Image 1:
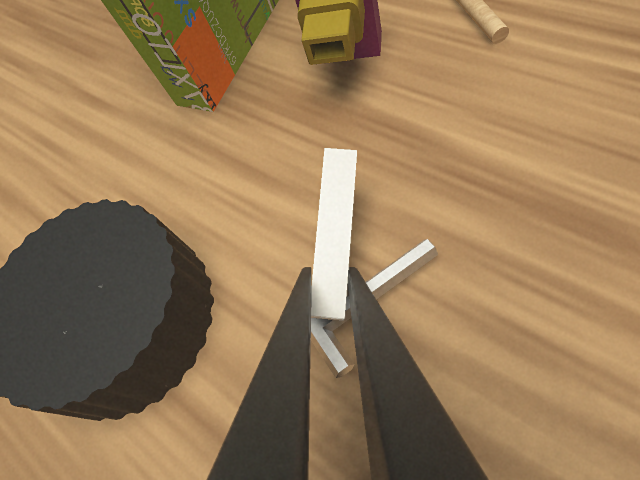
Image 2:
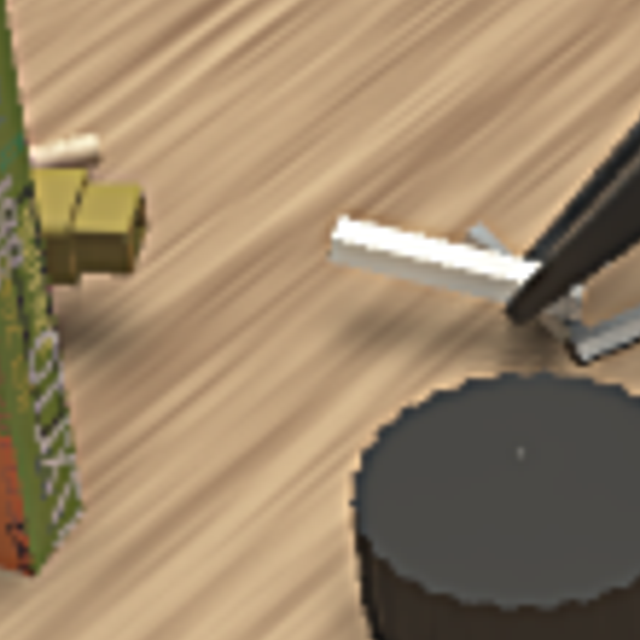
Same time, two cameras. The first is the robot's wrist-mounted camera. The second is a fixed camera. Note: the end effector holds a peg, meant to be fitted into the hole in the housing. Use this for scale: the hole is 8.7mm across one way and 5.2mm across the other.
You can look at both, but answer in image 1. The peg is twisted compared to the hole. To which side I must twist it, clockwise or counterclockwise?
Counterclockwise

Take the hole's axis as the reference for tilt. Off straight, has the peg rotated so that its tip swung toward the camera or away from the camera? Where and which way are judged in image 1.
Toward the camera

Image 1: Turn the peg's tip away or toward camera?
away

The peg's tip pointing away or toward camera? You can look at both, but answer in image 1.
toward

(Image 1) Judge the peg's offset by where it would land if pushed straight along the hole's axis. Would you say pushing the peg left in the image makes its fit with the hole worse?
No

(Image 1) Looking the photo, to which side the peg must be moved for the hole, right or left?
Left

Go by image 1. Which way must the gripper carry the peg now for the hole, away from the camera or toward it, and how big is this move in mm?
Toward the camera, 2.7 mm.
